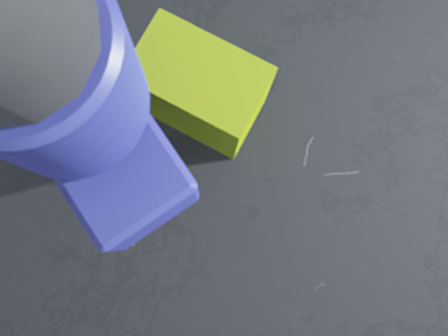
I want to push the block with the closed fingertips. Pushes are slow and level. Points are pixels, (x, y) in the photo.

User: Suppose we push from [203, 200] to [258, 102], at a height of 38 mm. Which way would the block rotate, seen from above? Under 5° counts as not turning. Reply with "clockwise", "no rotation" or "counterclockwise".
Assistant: counterclockwise
